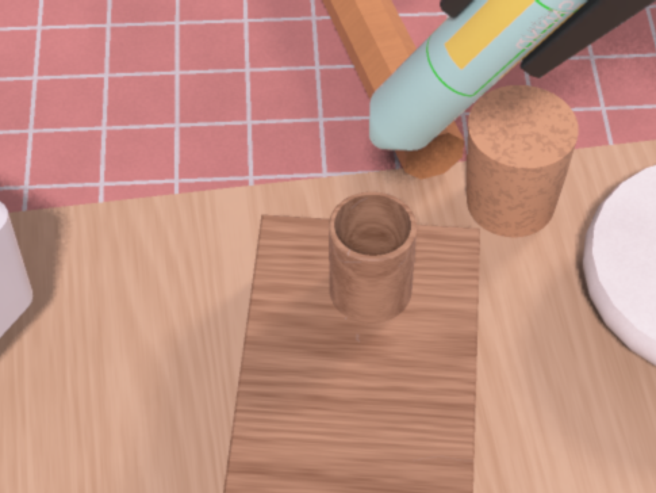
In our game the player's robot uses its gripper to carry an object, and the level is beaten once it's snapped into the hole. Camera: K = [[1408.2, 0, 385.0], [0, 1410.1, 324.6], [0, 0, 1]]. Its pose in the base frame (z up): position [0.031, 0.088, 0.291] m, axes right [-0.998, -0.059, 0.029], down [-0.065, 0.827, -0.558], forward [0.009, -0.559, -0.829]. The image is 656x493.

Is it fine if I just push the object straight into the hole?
No. Tilt the object's tail end 28° to the left and 9° further from the camera, pivoting on its leading end. Shift the object 1.0 mm to the left and 2.1 mm further from the camera. Then guide it straight in.
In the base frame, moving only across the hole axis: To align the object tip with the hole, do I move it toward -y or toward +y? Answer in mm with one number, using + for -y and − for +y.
2.0
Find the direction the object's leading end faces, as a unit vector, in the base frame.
[0.47, -0.12, -0.87]
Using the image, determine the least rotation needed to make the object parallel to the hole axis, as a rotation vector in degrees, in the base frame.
[7, 28, 0]
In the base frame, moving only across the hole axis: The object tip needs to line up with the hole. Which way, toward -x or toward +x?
+x
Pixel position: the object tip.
(380, 137)
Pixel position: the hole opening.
(372, 224)
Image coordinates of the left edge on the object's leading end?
(369, 133)
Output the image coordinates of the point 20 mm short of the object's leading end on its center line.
(432, 88)
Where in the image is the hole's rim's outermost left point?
(334, 223)
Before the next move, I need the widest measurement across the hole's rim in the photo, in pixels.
77 px
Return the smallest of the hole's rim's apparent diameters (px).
61 px
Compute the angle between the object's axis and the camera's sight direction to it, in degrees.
42°
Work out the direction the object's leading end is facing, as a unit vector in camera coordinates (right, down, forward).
[-0.49, 0.36, 0.80]
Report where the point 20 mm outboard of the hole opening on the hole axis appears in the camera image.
(374, 164)
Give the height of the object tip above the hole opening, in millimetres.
30.9 mm
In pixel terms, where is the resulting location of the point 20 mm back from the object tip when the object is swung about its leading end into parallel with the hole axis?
(383, 65)
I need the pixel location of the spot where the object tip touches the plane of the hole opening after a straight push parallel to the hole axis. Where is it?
(376, 232)
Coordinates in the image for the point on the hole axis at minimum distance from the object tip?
(376, 129)
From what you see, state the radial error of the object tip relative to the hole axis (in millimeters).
2.3 mm
